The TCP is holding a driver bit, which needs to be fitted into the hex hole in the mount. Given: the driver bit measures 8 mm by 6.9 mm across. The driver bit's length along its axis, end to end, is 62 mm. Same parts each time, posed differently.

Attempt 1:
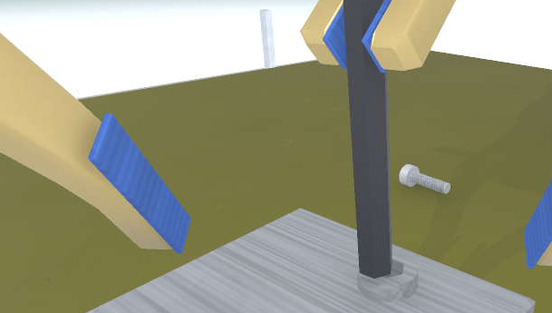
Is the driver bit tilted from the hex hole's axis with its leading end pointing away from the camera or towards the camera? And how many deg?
Towards, 2 degrees
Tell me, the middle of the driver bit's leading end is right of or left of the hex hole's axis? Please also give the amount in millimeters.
Left, 3 mm
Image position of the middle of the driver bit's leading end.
(376, 270)

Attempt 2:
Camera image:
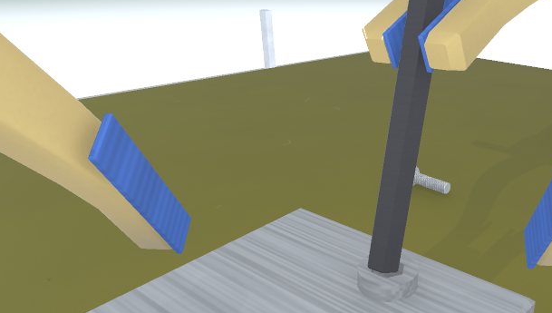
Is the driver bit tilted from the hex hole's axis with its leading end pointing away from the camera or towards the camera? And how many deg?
Towards, 13 degrees
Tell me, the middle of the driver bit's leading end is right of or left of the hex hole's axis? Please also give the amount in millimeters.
Left, 1 mm
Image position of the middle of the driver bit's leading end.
(382, 267)

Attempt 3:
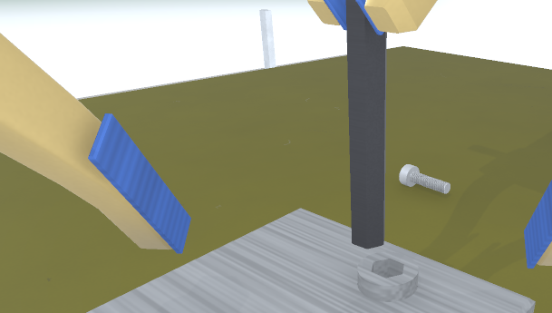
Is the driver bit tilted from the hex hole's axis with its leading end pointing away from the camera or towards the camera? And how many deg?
0 degrees
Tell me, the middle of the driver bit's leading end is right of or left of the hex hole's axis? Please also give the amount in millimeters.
Left, 4 mm
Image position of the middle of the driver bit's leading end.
(368, 241)

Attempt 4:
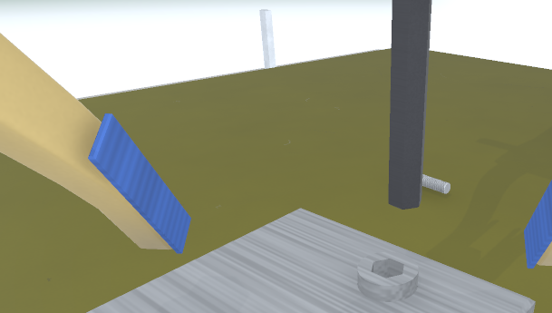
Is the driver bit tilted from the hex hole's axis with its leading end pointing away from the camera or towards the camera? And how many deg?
0 degrees
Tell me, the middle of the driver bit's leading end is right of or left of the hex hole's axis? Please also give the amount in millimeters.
Right, 3 mm
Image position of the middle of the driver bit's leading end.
(404, 203)

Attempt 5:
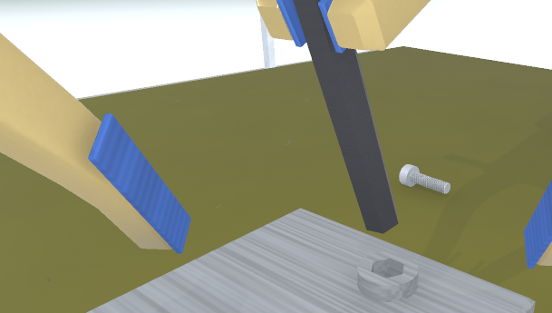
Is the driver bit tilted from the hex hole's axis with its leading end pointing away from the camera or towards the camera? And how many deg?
Away, 19 degrees
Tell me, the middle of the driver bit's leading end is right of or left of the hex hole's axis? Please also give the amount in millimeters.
Left, 1 mm
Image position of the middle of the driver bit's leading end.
(382, 221)

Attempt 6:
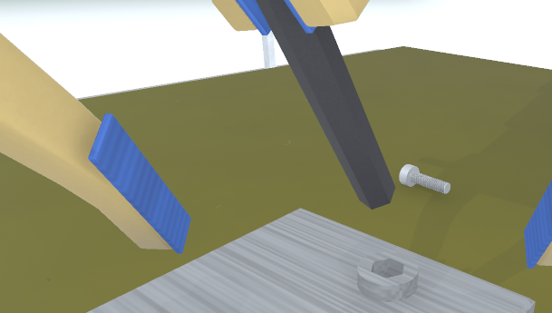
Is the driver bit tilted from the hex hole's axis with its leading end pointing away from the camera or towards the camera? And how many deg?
Away, 28 degrees
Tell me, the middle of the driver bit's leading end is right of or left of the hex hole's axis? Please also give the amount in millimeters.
Left, 2 mm
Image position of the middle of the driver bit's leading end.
(378, 195)
